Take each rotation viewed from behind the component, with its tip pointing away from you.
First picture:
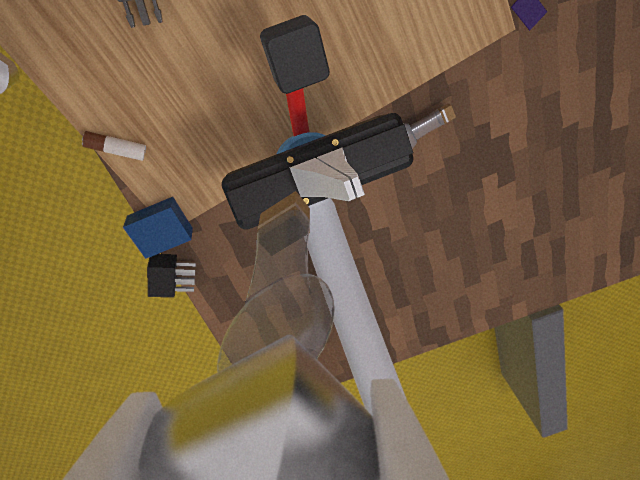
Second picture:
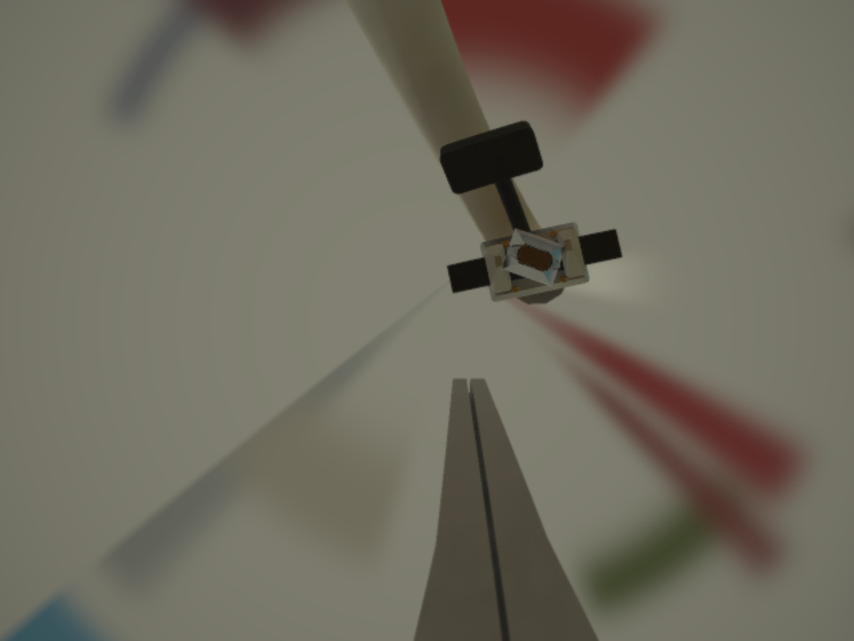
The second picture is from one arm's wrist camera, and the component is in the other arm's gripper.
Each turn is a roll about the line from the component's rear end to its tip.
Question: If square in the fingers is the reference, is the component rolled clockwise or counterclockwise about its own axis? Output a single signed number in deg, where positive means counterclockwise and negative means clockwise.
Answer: +31.5

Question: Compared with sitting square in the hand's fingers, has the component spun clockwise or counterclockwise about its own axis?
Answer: Counterclockwise

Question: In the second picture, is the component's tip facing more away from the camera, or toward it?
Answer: Toward
